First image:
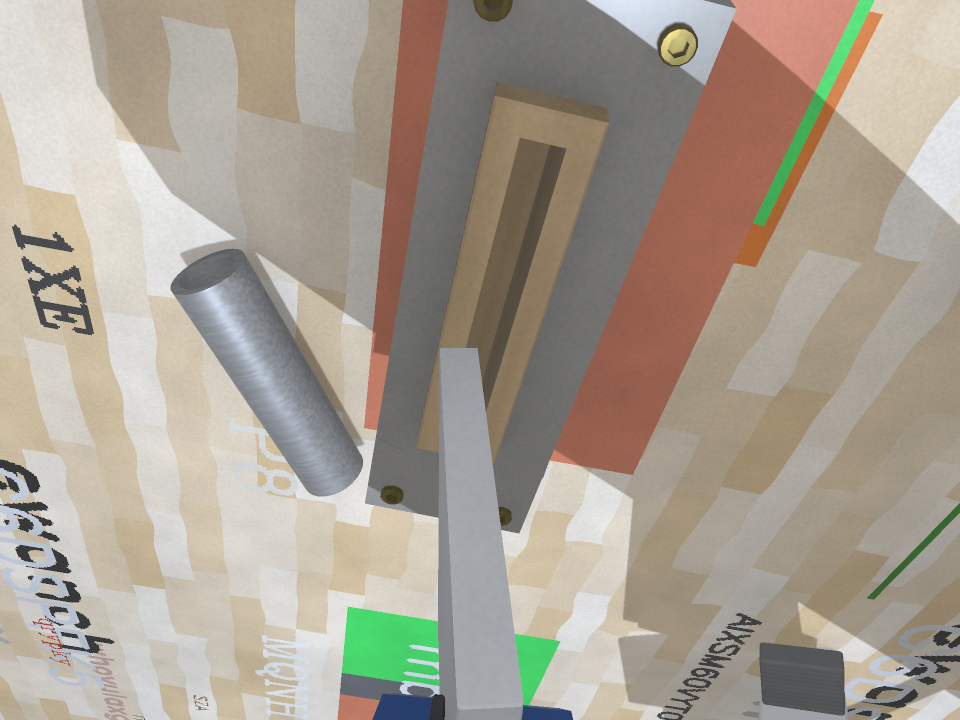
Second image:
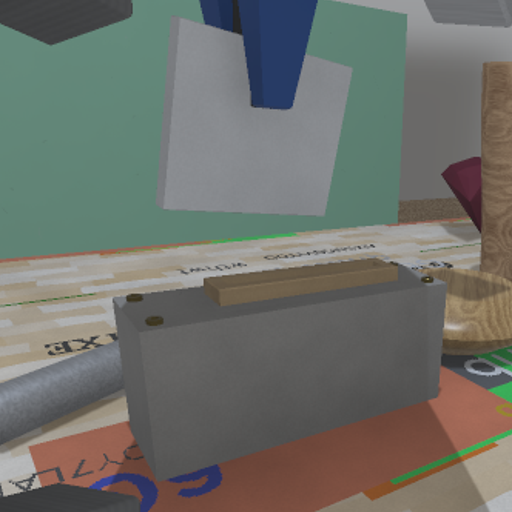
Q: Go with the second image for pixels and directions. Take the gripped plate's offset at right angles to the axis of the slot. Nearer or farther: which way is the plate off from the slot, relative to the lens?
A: Nearer
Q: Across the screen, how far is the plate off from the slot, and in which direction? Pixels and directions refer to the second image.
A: 18.8 mm to the left
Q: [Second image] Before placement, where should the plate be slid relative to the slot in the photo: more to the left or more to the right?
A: It should be slid more to the right.
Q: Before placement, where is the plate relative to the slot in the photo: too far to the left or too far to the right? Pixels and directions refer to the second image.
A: It's too far to the left.
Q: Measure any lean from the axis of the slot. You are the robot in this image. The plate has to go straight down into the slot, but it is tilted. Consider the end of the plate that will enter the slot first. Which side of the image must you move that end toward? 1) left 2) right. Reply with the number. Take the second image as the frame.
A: 2
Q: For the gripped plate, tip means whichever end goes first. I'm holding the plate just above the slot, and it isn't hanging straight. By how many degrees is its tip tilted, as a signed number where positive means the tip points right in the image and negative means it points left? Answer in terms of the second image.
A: -10°
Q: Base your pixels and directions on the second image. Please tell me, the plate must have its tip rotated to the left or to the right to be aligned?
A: To the right.
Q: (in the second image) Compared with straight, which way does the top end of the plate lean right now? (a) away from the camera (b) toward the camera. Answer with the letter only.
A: b
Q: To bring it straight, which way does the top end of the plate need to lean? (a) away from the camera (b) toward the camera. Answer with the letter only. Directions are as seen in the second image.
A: a
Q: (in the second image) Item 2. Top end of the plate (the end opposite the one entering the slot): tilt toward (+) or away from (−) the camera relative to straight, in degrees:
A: 3°
